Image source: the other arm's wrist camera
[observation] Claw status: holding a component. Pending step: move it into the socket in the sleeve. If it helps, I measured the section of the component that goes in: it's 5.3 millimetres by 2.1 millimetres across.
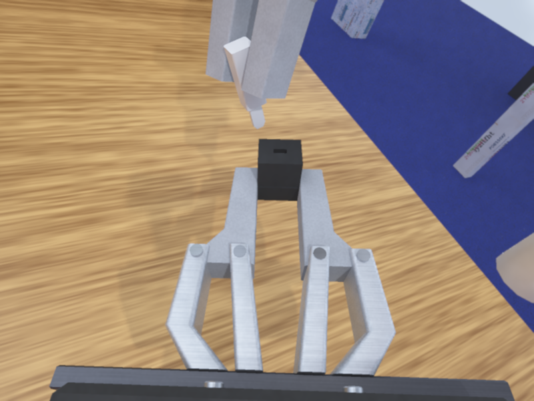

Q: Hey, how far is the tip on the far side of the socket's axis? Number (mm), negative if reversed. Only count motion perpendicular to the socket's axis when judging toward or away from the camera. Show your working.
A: Tip at (259, 126), socket at (280, 151)
Gap along the axis ≈ 2.4 mm
Pushed straight in, it lands at (259, 131)
Its miss has a component of 18.9 px away from the camera
Scale that way ≈ 1.62 px/mm
Offset = 18.9 / 1.62 = 11.7 mm
Answer: 11.7

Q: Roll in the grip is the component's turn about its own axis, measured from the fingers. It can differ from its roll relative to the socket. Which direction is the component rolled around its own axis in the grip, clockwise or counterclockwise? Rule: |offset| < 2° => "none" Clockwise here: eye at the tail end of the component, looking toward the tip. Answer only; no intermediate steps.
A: clockwise

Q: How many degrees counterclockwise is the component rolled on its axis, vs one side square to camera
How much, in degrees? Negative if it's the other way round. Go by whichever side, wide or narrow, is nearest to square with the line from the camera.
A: 17

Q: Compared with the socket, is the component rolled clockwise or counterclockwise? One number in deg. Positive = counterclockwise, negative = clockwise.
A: 28
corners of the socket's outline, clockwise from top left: (273, 148), (286, 149), (287, 153), (273, 152)
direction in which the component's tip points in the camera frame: [0.20, 0.62, 0.76]
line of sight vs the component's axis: 52°
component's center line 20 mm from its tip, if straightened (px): (260, 83)
